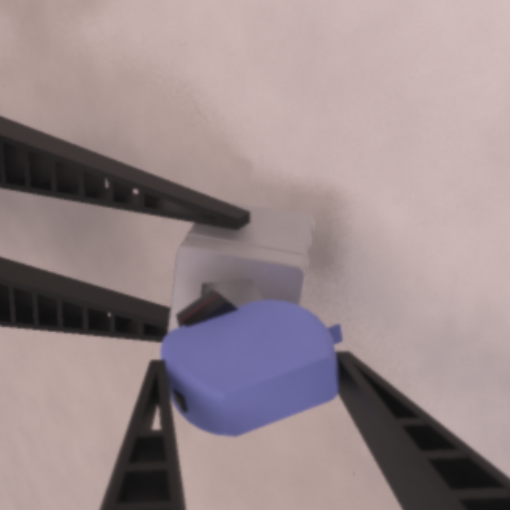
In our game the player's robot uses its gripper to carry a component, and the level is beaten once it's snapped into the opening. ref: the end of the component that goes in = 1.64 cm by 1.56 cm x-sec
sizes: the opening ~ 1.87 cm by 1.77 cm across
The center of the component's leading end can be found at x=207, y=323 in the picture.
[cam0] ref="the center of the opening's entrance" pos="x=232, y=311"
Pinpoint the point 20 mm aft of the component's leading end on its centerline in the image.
x=244, y=360

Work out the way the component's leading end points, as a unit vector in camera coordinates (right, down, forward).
[-0.25, -0.28, 0.93]

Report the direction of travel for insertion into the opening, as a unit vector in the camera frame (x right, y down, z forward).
[0.30, -0.37, 0.88]

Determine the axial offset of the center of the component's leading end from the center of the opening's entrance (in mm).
7

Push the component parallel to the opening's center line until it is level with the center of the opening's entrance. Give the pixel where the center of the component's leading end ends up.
x=213, y=309

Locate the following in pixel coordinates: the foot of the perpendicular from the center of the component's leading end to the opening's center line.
x=227, y=326

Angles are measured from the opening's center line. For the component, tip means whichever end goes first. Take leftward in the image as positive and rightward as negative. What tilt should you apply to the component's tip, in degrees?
-29°

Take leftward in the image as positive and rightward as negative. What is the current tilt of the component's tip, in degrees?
29°

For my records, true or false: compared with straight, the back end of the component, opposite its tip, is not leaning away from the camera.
True

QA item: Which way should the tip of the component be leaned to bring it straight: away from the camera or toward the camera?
The tip should be leaned 16° toward the camera.

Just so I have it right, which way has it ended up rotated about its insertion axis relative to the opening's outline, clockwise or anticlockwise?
Anticlockwise

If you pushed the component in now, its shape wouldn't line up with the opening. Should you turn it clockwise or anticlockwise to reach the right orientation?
Turn it clockwise.

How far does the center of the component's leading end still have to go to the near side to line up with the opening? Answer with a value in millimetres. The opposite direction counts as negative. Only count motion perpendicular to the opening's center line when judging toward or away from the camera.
1

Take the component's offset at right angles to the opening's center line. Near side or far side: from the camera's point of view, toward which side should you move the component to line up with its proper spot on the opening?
Near side
